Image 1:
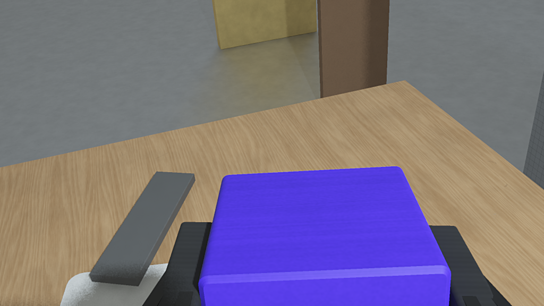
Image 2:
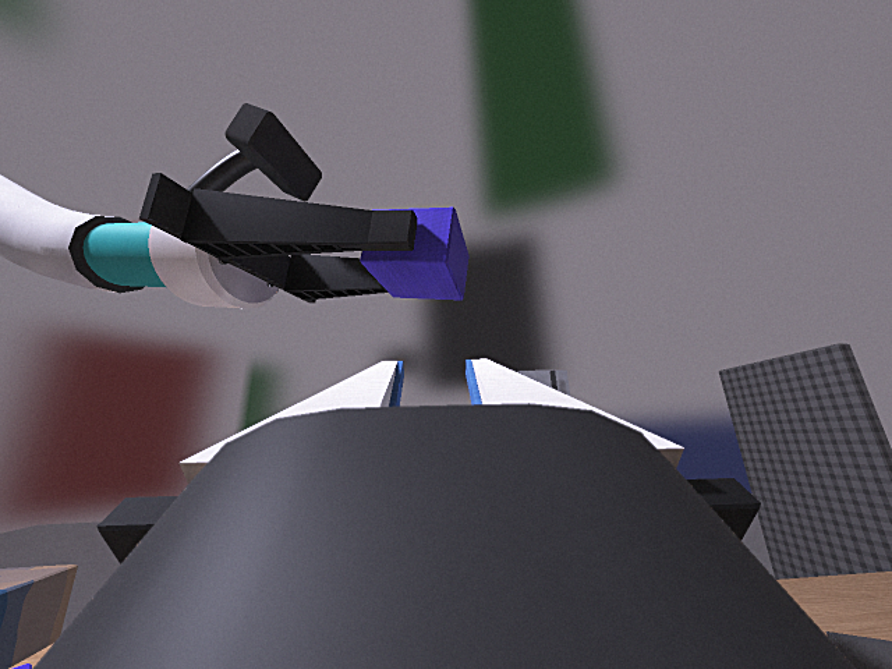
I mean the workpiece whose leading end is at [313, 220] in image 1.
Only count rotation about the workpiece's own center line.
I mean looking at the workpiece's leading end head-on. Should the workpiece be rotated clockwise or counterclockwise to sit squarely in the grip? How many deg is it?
4.1° counterclockwise

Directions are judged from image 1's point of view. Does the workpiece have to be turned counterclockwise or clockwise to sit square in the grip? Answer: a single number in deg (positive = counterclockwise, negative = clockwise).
-4.1

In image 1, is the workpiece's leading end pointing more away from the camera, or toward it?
Away

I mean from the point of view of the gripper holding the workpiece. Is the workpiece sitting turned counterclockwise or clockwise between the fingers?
Counterclockwise
